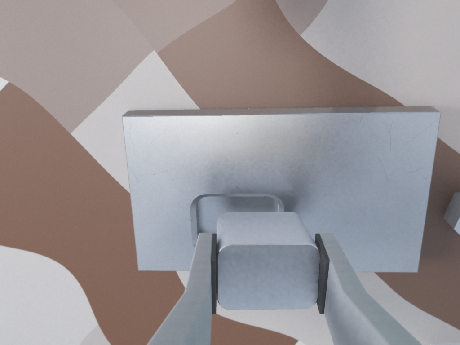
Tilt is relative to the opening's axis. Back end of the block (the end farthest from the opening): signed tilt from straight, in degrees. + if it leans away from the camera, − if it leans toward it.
-6°
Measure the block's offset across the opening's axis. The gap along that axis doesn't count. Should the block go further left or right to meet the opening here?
left
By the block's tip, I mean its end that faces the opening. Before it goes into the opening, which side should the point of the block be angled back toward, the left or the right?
It should be angled back toward the right.
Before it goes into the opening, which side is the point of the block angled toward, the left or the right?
It's angled toward the left.
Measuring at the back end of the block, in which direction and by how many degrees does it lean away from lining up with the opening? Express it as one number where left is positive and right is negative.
-4°
